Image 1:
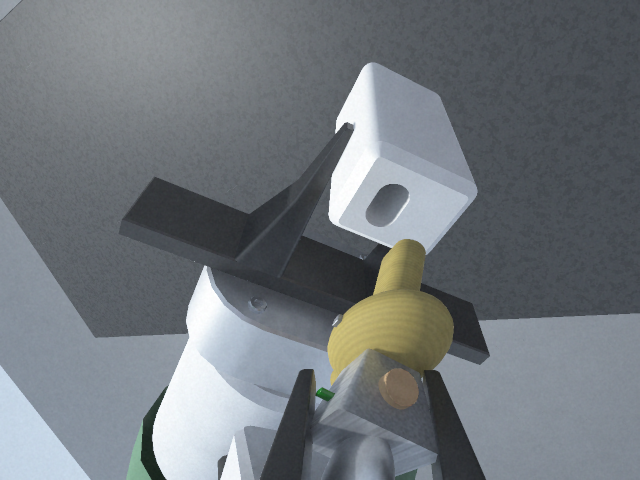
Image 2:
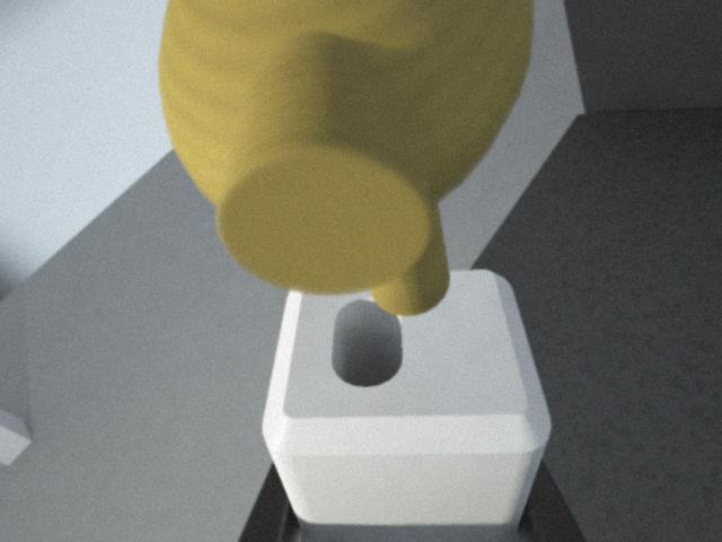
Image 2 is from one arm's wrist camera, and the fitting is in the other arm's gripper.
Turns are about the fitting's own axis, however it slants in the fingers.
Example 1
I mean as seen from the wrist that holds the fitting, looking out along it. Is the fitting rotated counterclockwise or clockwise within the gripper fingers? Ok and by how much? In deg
28 degrees clockwise
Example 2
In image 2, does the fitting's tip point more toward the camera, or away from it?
away
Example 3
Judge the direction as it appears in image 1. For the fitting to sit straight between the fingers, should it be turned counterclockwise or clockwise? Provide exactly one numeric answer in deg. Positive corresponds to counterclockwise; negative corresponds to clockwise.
28
